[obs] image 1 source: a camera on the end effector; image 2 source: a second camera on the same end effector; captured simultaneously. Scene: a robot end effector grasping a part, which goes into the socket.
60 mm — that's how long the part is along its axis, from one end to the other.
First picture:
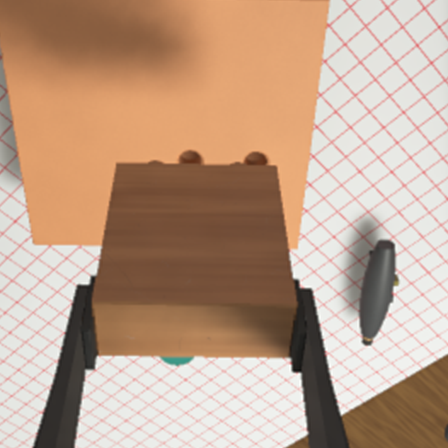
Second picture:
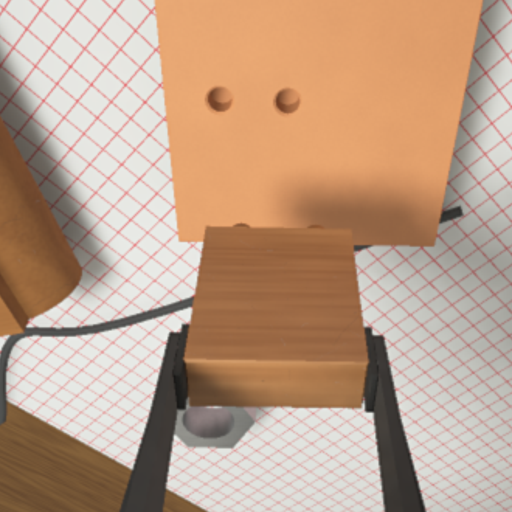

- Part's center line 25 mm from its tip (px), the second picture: (277, 287)
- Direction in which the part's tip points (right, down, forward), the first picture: [-0.01, -0.66, 0.75]
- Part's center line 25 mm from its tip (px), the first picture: (195, 228)
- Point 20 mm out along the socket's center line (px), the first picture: (224, 197)
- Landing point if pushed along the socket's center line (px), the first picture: (197, 99)
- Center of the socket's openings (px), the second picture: (253, 101)
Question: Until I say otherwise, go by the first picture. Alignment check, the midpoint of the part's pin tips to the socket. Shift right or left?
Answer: Right
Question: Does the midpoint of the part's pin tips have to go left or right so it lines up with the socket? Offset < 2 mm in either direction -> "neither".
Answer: Right
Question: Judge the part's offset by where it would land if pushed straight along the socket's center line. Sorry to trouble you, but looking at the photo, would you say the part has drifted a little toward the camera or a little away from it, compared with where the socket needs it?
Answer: toward
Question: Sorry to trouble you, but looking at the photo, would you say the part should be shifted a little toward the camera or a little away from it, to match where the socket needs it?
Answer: away
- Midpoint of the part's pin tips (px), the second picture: (278, 233)
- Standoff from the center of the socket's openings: 40.8 mm
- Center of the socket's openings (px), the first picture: (222, 162)
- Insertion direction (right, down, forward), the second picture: [-0.01, -0.67, 0.74]
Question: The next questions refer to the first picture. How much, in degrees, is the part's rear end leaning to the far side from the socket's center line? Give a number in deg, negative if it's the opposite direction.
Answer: -1
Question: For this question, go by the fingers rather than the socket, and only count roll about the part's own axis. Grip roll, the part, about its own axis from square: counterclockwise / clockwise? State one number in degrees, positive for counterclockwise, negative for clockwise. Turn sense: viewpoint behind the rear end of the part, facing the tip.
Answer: 0
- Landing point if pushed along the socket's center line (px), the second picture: (279, 166)
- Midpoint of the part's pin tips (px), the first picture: (196, 172)
